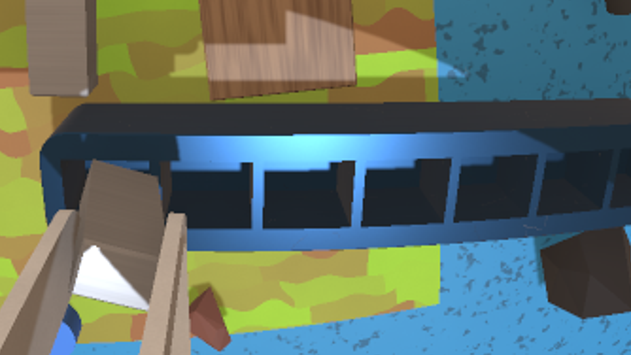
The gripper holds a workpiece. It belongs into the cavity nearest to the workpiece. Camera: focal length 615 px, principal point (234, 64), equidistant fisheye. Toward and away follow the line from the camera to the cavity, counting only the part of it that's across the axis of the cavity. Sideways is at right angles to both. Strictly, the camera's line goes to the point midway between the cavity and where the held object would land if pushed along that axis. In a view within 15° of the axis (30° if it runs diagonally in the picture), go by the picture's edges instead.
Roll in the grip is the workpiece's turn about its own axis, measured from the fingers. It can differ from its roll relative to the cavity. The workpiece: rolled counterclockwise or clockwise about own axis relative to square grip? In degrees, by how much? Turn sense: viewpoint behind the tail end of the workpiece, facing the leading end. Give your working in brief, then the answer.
Across its leading end, its midline runs from (89, 181) to (147, 197)
Square in the fingers, that would run from (88, 190) to (148, 187)
So it's rolled about 19° clockwise
Final answer: clockwise, 19°
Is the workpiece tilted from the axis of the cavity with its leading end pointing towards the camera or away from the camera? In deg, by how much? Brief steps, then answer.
Leading end at (118, 189)
30 mm back along its center line: (118, 237)
If it were straight, that would be at (97, 238)
The difference has a component of 8.6 px towards the camera
At about 3.43 px/mm, that's 8.6 / 3.43 = 2.5 mm
Its tail end leans asin(2.5 / 30) = 5° that way, so its leading end points away from the camera
Final answer: away, 5°
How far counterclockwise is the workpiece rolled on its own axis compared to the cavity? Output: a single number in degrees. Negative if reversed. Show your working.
Across its leading end, its midline runs from (89, 181) to (147, 197)
Matched to the cavity, that would run from (88, 190) to (148, 187)
So it's rolled about 19° clockwise
Final answer: -19
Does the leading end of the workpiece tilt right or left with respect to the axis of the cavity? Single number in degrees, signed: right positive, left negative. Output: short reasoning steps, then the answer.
Leading end at (118, 189)
30 mm back along its center line: (118, 237)
If it were straight, that would be at (97, 238)
The difference has a component of 18.7 px right
At about 4.07 px/mm, that's 18.7 / 4.07 = 4.6 mm
Its tail end leans asin(4.6 / 30) = 9° that way, so its leading end points left
Final answer: -9
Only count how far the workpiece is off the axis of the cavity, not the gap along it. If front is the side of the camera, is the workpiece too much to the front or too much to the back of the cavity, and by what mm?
Too much to the front, 4.3 mm.
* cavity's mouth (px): (106, 194)
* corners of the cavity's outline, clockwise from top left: (60, 159), (149, 161), (152, 228), (67, 225)
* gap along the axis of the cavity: 2.0 mm
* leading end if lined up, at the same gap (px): (105, 197)
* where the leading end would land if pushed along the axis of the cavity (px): (119, 186)
